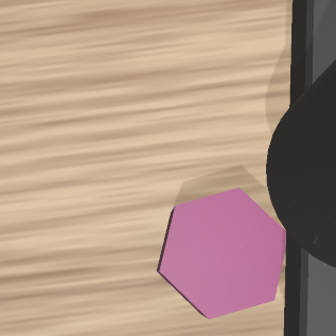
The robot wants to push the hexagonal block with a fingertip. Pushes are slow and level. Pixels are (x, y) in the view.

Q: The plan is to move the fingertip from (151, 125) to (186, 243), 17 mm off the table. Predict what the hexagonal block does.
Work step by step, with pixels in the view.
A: In the view, it goes mostly down.
The center of mass is at (219, 253).
The push's line passes left of the center of mass.
Pushing down, left of the center of mass, turns it counterclockwise.
Answer: It slides, and turns counterclockwise by about 30° (seen from above).
